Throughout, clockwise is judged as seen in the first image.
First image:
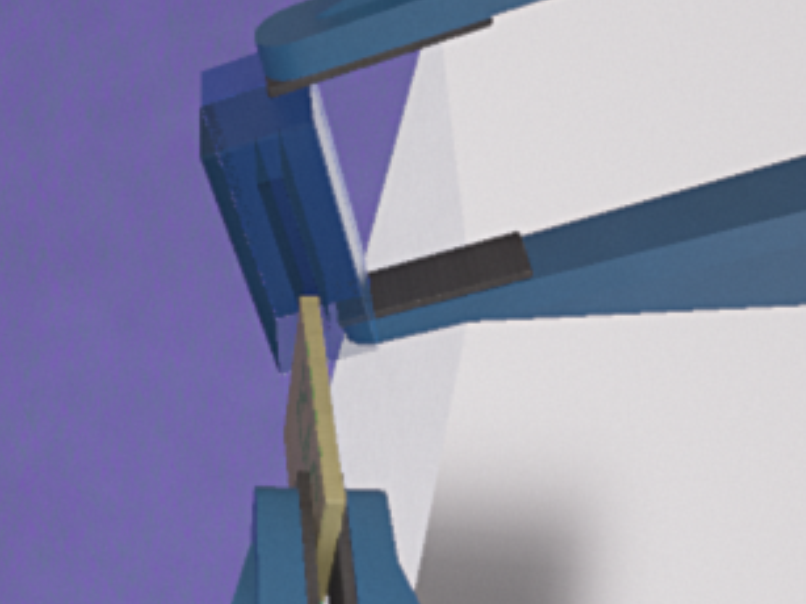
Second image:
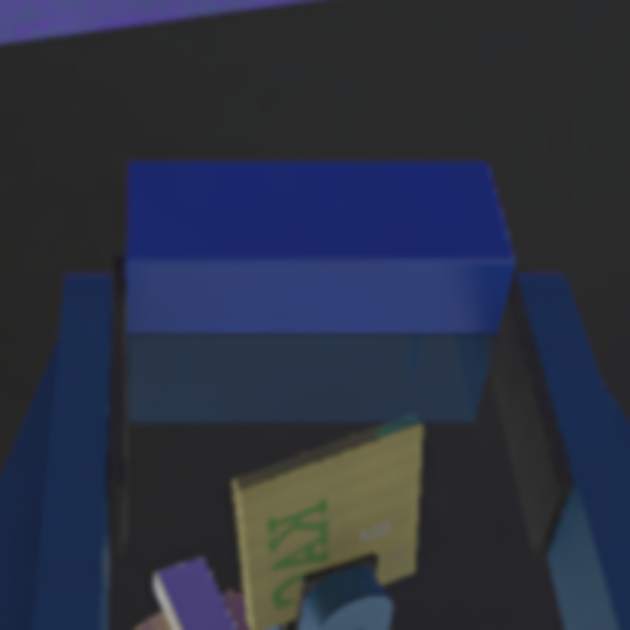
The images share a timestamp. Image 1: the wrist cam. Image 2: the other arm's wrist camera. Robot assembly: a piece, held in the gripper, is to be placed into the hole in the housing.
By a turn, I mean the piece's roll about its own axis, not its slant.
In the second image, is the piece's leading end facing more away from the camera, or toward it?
Toward
